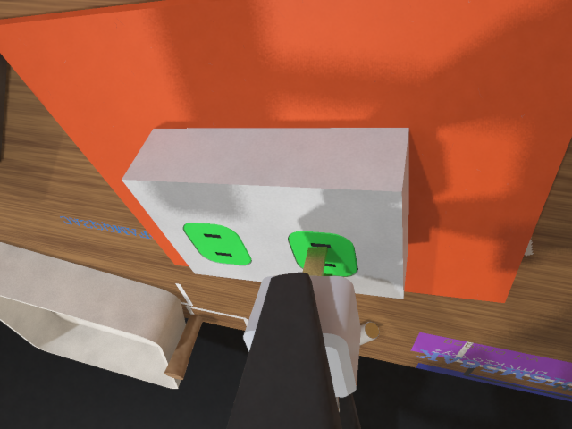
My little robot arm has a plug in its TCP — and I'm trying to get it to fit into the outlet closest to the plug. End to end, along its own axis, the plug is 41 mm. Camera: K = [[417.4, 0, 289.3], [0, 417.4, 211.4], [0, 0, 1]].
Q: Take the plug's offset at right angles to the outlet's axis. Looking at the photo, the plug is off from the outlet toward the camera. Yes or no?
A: Yes

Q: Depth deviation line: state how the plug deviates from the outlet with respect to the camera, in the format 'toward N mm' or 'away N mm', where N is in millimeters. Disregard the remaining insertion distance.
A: toward 1.9 mm

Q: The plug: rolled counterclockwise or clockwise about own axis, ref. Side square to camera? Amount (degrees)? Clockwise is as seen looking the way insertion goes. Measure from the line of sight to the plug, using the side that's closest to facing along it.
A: Counterclockwise, 17°

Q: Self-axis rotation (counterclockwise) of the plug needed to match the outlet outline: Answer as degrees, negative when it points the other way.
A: -3

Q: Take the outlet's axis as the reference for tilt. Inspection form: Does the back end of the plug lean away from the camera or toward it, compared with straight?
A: The back end leans 15° toward the camera.

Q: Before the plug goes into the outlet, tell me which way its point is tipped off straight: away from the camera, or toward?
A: Away

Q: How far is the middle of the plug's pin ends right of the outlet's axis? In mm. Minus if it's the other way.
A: -0.3

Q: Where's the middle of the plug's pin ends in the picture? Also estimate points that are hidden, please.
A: (321, 261)

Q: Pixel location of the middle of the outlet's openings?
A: (323, 255)

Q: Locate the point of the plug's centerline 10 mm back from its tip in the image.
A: (316, 283)

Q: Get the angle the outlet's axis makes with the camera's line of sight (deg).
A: 60°

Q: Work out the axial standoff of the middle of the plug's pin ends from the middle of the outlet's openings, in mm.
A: 3.6 mm

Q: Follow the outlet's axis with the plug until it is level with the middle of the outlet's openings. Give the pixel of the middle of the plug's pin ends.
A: (323, 252)

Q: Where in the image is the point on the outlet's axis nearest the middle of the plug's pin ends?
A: (321, 264)

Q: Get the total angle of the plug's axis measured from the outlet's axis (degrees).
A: 15°
